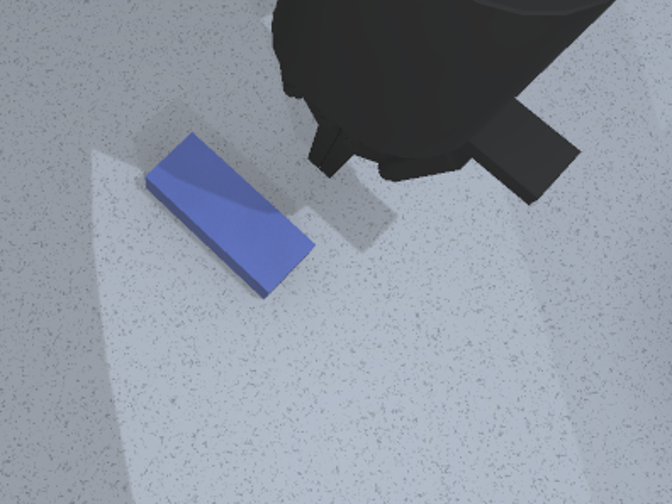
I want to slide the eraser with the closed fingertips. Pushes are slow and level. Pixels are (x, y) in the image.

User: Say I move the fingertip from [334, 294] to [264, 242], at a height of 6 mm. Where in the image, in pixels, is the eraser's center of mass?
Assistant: [227, 215]

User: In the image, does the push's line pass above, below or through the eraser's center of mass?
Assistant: Through it

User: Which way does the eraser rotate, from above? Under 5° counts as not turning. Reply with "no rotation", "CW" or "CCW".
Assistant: no rotation
